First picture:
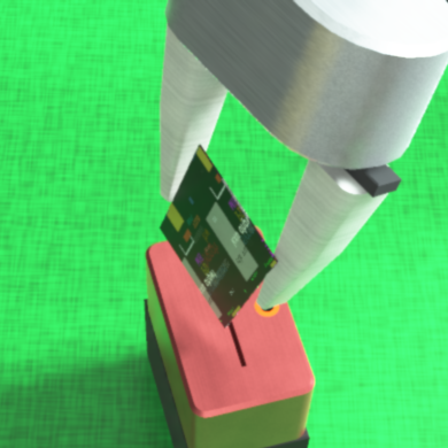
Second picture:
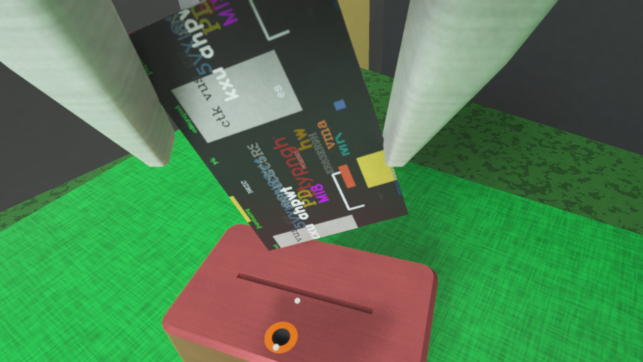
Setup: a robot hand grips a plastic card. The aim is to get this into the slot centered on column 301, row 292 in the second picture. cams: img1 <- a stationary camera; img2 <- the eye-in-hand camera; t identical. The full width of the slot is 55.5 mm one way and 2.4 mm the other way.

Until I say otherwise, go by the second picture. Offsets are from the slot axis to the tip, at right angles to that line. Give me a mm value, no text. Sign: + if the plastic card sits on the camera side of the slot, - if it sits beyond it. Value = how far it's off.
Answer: -8

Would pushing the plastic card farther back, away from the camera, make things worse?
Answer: Yes

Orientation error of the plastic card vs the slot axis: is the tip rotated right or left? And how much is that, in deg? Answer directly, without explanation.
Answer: 17° right

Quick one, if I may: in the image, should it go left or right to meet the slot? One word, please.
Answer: left

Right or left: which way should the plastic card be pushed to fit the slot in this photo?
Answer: It should be pushed to the left.

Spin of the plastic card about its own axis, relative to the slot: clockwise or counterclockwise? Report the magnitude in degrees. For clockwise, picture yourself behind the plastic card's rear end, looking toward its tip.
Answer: 20° counterclockwise

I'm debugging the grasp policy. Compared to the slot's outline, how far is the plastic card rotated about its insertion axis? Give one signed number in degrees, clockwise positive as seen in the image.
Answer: -20°

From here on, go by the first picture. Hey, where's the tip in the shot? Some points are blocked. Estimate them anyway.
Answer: (192, 277)

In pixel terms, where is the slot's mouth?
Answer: (227, 314)

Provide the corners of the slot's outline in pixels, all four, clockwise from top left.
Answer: (208, 266), (213, 265), (246, 365), (241, 367)

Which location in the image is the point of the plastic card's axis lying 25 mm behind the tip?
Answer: (204, 258)

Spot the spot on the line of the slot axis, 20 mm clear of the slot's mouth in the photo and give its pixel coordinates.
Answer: (228, 291)

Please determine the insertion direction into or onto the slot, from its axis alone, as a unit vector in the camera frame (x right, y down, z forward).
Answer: [-0.04, 0.50, 0.86]

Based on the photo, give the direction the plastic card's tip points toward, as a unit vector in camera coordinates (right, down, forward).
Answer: [-0.24, 0.29, 0.93]

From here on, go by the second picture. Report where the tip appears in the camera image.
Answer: (335, 232)

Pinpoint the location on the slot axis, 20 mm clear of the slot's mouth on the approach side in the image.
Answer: (295, 257)

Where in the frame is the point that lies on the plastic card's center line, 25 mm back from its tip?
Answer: (310, 184)

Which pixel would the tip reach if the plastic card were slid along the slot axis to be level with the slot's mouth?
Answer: (338, 270)

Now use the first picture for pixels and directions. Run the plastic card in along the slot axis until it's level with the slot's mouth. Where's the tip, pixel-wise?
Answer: (192, 303)
